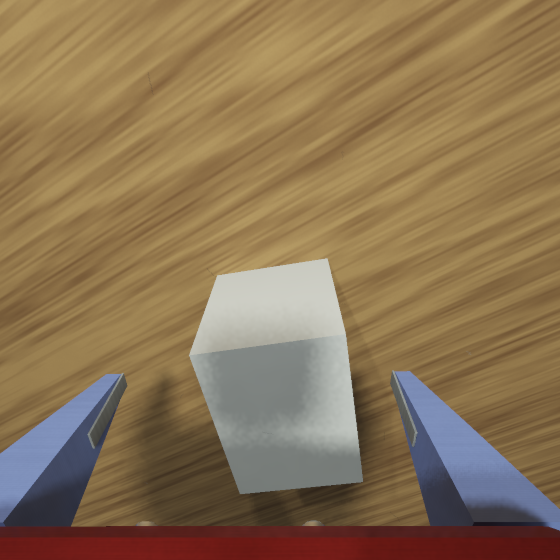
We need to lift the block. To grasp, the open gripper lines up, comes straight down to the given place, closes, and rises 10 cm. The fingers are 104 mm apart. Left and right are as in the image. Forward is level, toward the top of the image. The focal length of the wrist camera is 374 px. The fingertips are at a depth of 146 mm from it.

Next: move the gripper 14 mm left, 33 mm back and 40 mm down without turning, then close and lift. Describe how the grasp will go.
A finger hits the block on the way in.

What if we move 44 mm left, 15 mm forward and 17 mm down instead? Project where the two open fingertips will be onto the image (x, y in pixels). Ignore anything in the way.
[28, 321] and [278, 318]

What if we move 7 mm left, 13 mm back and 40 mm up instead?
[63, 499] and [393, 498]
